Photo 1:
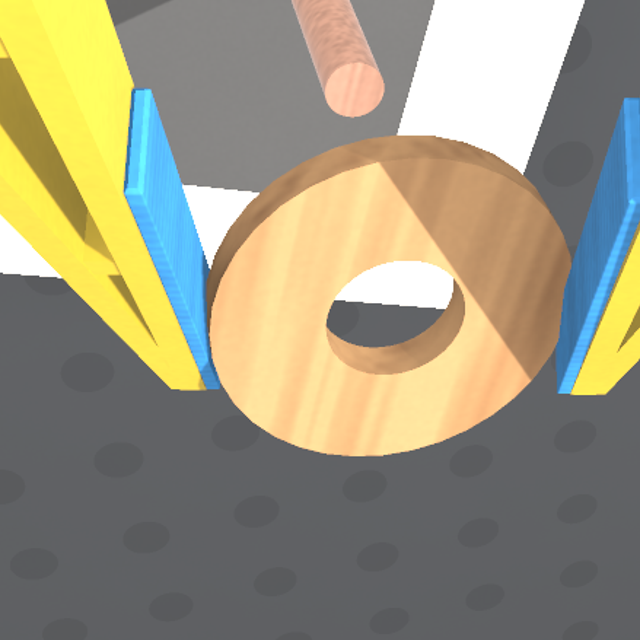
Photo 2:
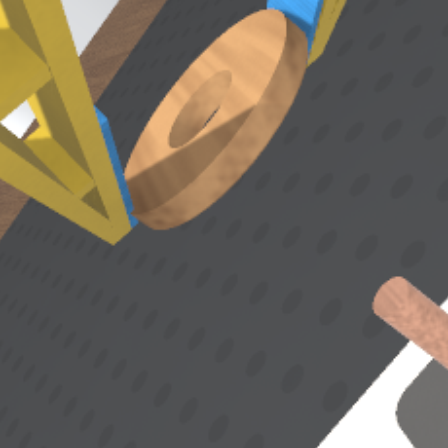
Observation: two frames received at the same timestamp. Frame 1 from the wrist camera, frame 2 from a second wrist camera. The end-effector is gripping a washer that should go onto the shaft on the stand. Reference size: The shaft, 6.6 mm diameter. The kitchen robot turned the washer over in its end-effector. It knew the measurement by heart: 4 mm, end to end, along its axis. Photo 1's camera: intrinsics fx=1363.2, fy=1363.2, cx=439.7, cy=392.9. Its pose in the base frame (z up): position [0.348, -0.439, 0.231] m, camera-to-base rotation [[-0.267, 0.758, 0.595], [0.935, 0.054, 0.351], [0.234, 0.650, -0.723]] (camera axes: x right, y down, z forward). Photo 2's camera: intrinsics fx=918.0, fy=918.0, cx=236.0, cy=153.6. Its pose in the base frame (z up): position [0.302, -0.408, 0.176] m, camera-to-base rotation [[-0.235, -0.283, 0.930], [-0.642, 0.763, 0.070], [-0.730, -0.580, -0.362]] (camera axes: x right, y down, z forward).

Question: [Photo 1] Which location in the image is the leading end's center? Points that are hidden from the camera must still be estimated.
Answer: (386, 292)
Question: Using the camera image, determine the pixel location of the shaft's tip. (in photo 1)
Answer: (354, 90)
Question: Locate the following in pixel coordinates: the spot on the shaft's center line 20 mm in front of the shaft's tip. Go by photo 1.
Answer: (392, 189)
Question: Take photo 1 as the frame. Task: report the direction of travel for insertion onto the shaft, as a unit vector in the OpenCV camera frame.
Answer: [-0.23, -0.65, 0.72]
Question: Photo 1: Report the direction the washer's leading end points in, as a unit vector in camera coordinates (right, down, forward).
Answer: [-0.25, -0.65, 0.72]
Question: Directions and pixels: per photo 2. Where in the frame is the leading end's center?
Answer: (222, 126)
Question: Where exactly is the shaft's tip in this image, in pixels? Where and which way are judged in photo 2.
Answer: (390, 296)
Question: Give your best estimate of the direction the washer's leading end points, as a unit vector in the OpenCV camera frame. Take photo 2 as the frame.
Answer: [0.74, 0.56, 0.37]
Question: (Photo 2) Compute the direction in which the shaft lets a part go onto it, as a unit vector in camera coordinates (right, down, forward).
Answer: [0.73, 0.58, 0.36]
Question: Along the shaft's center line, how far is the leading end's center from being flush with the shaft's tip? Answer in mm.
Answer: 36.2 mm
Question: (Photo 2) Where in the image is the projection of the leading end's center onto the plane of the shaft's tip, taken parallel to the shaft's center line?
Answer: (404, 272)
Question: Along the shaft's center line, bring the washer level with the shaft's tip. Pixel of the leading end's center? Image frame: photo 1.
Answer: (318, 94)
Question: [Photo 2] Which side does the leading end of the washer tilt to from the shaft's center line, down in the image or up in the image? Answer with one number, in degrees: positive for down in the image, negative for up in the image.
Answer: -1.0
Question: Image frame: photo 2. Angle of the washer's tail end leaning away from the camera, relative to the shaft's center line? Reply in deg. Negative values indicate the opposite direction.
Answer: -0.4
